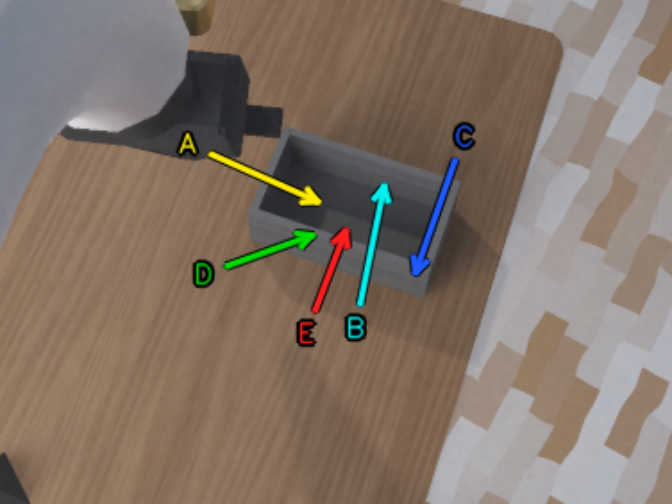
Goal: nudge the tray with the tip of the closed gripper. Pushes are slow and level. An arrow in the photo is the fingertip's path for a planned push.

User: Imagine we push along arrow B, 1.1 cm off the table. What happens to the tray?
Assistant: It slides, and turns counterclockwise by about 45° (seen from above).
